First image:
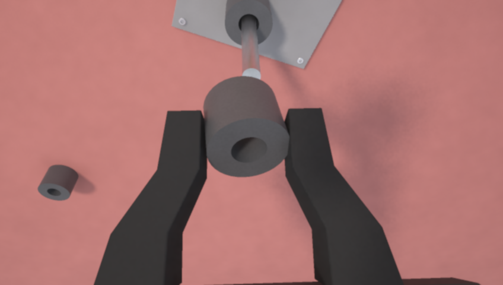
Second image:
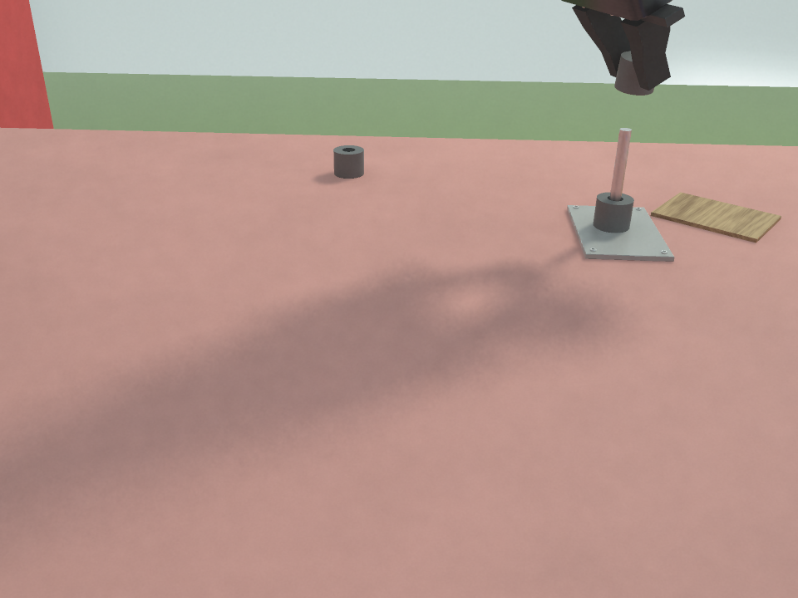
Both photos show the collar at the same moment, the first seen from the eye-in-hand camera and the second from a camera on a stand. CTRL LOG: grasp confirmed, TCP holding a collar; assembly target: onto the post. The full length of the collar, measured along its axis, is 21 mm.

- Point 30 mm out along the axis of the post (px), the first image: [253, 125]
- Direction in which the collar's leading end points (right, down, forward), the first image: [-0.16, -0.70, 0.69]
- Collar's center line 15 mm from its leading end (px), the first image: [246, 137]
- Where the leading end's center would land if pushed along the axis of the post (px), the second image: [627, 127]

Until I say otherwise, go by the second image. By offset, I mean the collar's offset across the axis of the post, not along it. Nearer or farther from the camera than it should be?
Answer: farther

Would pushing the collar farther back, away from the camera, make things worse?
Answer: Yes
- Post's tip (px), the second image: [625, 129]
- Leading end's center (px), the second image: [633, 88]
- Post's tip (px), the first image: [251, 76]
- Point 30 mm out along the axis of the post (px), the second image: [632, 83]

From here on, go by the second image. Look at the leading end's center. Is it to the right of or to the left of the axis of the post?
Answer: Right

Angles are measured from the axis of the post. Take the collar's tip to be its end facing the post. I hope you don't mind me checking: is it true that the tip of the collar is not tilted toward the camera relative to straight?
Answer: Yes

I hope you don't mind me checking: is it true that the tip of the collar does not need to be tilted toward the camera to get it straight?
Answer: No
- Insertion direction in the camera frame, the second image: [-0.01, 0.88, 0.47]
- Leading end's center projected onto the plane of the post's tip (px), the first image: [239, 66]

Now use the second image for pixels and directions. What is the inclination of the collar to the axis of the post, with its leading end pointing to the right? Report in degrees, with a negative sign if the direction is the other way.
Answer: -4

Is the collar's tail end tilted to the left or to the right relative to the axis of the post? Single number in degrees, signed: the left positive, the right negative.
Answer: -4
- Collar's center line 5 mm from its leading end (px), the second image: [635, 81]
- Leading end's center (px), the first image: [240, 106]
